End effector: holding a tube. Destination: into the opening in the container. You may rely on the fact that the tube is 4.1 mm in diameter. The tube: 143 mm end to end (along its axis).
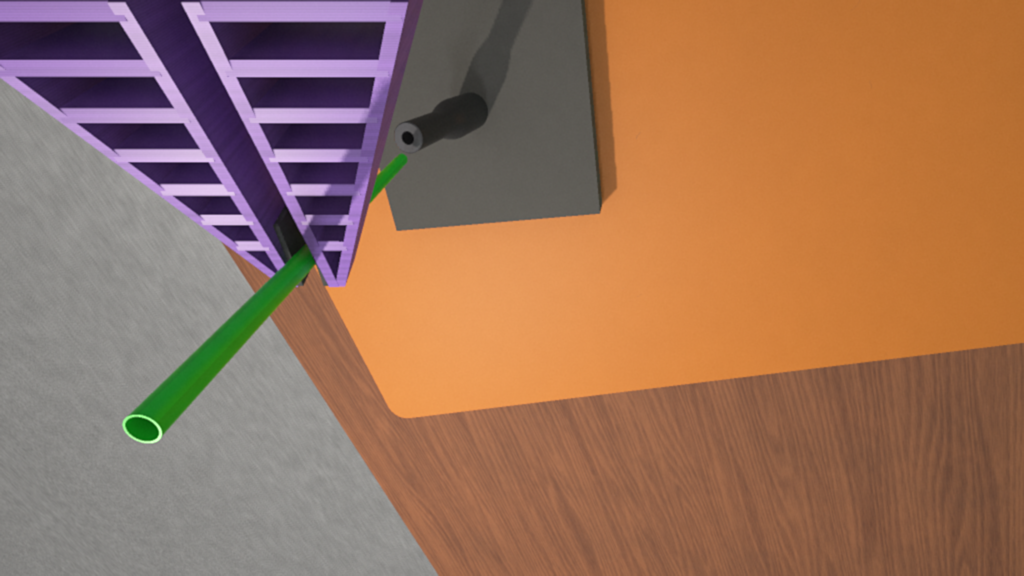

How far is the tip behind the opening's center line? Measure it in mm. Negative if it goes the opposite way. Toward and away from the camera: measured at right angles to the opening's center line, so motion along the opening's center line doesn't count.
2.3
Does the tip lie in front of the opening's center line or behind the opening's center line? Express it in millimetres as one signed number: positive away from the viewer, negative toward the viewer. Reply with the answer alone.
2.3
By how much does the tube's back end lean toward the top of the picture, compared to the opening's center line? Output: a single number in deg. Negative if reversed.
-5
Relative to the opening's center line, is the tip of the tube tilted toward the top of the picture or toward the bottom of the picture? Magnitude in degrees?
5° up
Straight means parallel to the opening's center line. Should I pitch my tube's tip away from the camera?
No.
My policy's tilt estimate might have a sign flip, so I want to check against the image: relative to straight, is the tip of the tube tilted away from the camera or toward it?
The tip is tilted away from the camera.
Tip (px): (402, 159)
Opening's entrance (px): (407, 138)
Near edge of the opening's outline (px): (413, 135)
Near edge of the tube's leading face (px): (406, 156)
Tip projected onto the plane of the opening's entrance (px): (410, 155)
